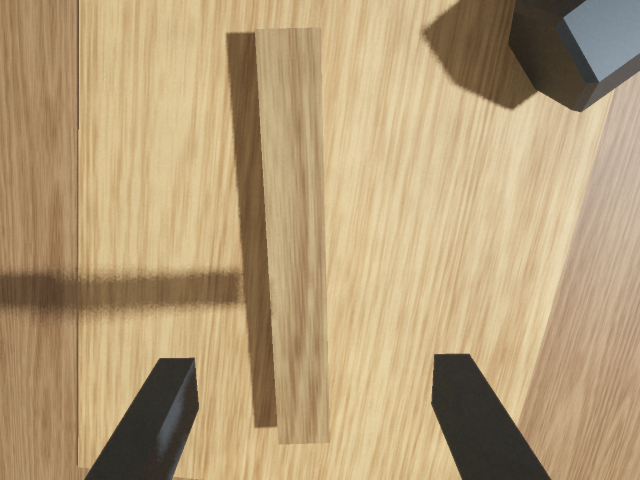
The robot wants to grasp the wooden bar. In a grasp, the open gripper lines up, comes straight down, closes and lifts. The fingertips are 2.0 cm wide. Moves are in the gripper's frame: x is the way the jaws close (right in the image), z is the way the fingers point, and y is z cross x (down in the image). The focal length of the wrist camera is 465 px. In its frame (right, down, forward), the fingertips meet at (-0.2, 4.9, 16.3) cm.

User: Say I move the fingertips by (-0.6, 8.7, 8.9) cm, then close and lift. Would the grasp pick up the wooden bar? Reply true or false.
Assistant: true

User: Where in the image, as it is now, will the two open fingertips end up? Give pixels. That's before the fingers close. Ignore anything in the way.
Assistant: (234, 428) and (374, 425)
